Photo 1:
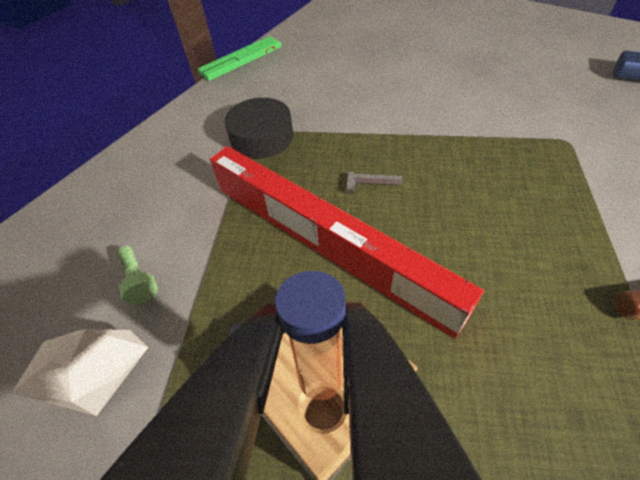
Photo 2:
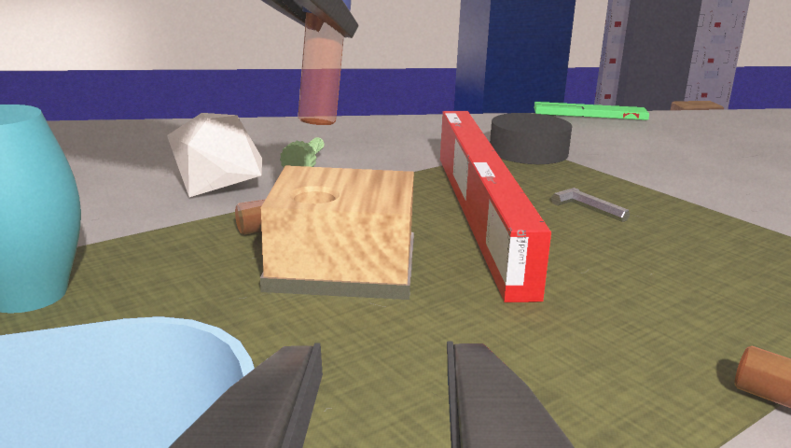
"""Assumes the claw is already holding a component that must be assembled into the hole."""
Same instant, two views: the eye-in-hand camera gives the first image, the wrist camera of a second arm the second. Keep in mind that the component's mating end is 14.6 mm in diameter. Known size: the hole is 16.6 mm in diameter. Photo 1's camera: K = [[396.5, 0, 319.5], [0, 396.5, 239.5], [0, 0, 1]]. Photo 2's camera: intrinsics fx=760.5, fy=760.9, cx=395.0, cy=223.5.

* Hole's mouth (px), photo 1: (322, 406)
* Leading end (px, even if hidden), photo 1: (320, 380)
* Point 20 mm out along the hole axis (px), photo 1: (320, 391)
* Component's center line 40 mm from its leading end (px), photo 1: (312, 314)
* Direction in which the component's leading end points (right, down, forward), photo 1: [0.05, 0.69, 0.72]
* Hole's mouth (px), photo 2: (314, 194)
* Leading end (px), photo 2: (316, 121)
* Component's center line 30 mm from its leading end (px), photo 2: (323, 42)
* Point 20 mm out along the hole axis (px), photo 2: (314, 146)
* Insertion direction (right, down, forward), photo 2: [-0.03, 0.92, 0.39]
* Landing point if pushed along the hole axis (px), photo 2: (317, 194)
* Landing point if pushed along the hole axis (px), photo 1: (324, 403)

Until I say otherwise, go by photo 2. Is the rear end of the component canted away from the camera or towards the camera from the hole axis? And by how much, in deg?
Away, 4 deg

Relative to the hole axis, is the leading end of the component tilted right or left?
Left

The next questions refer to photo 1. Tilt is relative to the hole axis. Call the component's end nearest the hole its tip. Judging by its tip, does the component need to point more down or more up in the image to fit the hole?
up

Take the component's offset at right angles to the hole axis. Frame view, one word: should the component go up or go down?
down

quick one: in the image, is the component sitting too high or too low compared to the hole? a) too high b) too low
a
